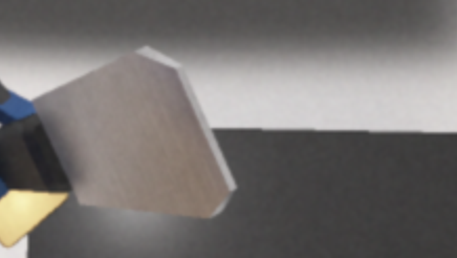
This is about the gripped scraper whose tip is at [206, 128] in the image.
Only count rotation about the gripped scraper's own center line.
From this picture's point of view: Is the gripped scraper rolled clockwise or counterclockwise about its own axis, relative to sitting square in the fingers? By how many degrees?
clockwise, 17.2°

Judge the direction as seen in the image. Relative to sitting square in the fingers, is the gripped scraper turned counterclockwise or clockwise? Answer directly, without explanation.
clockwise
